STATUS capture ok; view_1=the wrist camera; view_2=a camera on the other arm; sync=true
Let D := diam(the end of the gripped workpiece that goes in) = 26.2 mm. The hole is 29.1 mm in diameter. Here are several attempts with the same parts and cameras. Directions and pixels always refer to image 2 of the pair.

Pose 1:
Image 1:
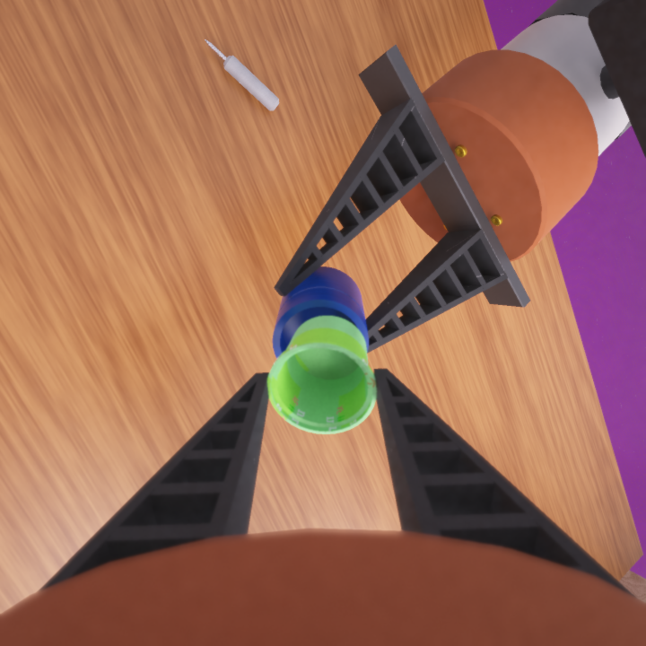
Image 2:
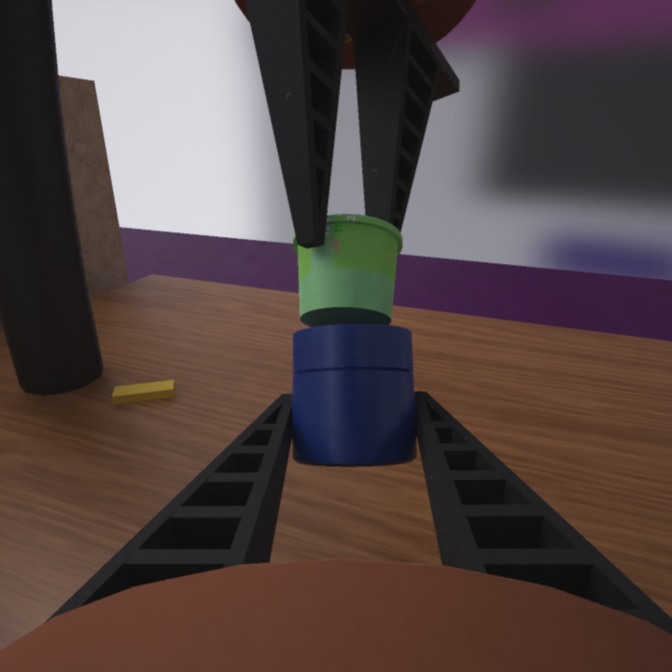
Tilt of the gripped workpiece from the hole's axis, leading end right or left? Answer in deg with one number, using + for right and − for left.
-2
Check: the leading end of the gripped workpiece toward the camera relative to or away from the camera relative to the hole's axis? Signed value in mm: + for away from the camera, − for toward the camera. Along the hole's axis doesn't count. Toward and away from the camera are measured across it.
-2.4

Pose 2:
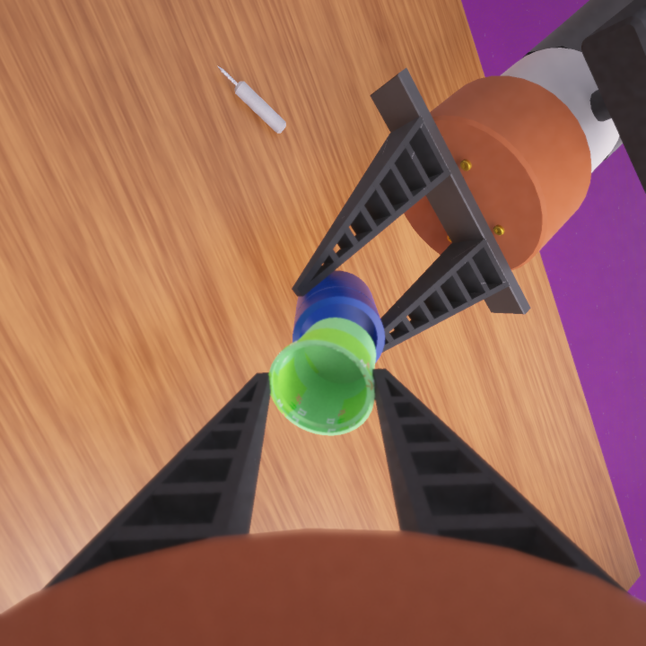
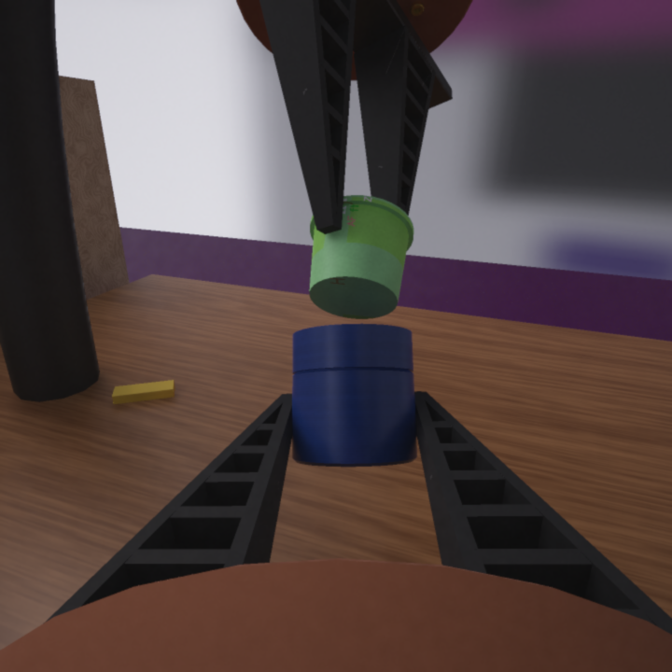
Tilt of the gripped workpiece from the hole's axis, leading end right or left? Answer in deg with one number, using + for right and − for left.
-7
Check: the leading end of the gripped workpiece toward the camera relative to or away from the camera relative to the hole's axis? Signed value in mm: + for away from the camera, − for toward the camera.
0.2

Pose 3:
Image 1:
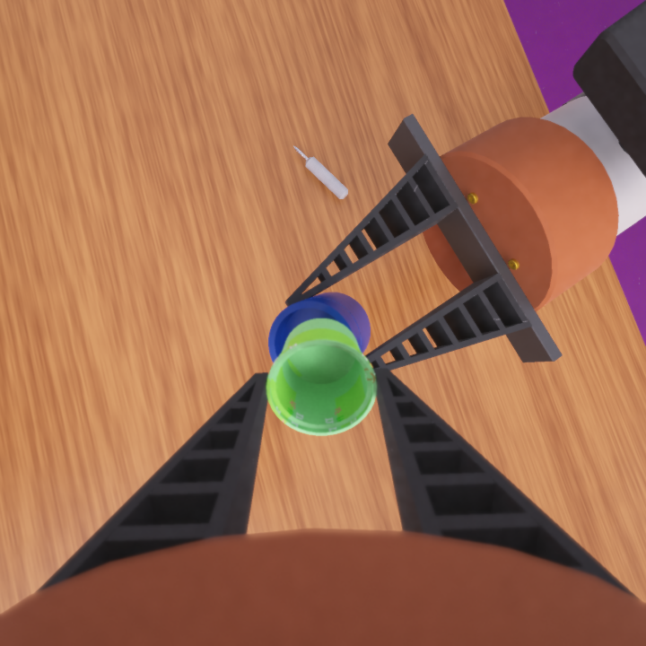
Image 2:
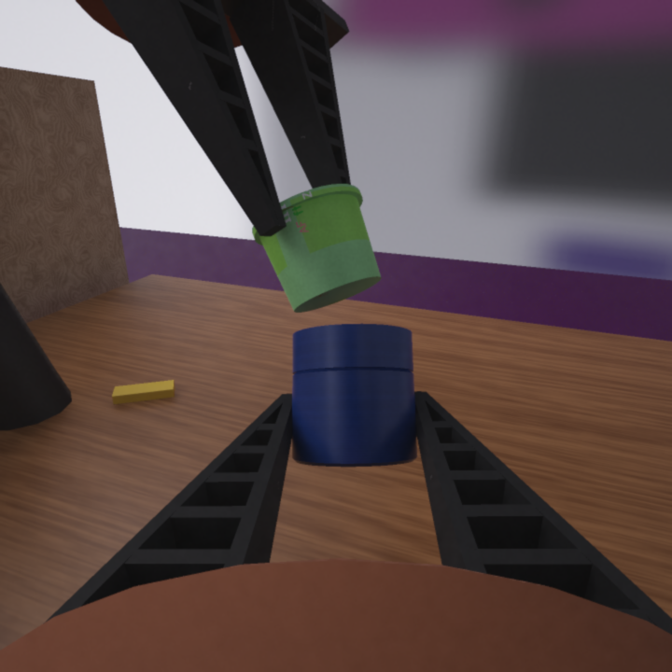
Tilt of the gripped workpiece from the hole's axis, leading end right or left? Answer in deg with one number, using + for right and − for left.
20
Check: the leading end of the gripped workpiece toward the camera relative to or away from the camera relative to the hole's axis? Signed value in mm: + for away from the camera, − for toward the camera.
-6.2
